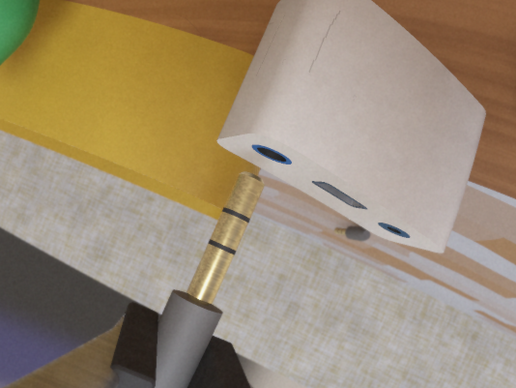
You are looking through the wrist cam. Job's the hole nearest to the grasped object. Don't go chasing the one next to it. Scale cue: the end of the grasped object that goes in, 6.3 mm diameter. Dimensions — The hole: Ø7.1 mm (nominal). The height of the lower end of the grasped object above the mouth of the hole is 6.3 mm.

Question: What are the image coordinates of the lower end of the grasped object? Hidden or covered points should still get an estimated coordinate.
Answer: (253, 175)

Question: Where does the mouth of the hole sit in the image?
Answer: (271, 154)

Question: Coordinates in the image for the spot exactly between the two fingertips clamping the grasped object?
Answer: (167, 355)

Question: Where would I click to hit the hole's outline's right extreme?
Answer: (286, 161)

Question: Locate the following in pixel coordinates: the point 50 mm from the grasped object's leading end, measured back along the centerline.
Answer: (161, 379)

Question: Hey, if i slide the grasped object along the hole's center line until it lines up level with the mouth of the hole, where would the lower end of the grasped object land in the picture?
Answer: (264, 150)
